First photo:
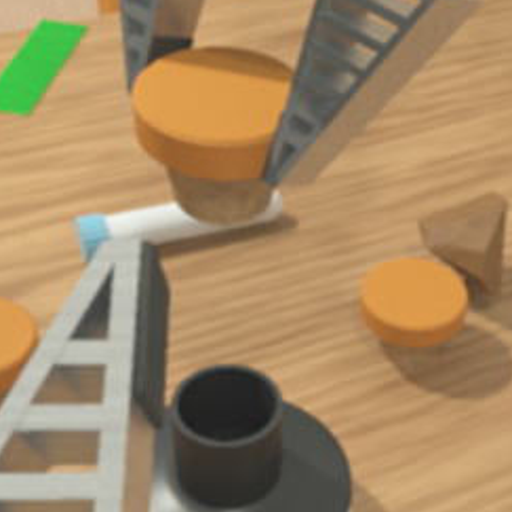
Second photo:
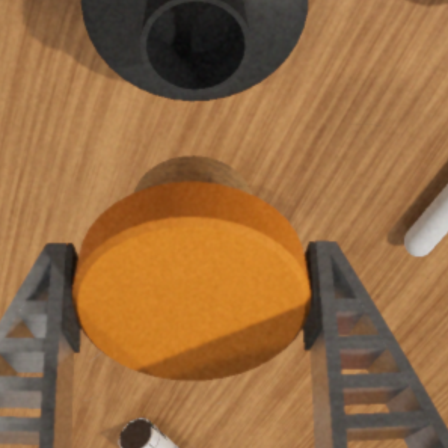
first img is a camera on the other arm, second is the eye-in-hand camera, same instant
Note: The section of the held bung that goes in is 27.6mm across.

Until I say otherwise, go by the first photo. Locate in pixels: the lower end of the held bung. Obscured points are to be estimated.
[223, 194]
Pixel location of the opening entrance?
[227, 403]
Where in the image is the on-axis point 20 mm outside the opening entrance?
[225, 353]
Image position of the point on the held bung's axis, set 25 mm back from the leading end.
[223, 101]
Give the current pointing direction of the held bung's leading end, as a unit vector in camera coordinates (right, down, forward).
[-0.10, 0.71, 0.70]
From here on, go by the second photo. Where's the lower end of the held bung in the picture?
[192, 205]
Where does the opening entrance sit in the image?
[195, 46]
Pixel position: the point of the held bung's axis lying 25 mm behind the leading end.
[191, 301]
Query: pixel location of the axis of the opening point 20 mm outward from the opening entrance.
[196, 78]
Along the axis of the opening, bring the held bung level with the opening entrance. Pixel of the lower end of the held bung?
[191, 46]
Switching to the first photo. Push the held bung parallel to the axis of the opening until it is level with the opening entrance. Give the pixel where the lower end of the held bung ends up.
[229, 406]
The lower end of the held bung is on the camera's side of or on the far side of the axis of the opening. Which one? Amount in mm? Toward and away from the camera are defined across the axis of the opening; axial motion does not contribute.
Camera's side, 1.0 mm
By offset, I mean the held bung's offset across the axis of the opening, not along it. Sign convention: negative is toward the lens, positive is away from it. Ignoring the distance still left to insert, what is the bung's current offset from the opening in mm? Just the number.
-1.0
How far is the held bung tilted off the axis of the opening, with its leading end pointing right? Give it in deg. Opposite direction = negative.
-1
